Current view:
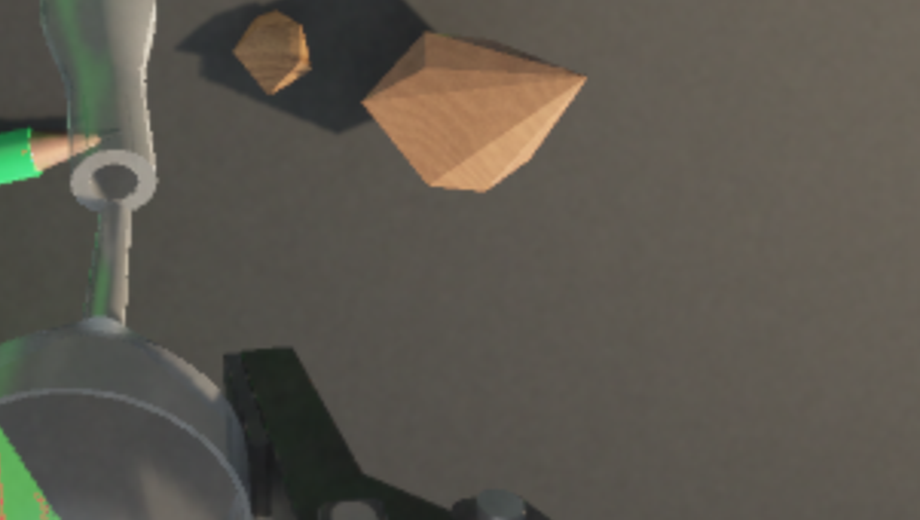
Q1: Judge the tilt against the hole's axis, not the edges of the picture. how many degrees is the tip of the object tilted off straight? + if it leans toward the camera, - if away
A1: -12°

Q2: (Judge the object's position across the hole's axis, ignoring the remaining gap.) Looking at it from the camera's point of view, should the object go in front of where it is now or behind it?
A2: front

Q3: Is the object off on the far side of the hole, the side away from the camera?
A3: Yes

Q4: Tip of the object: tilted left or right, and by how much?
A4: Right by 6°
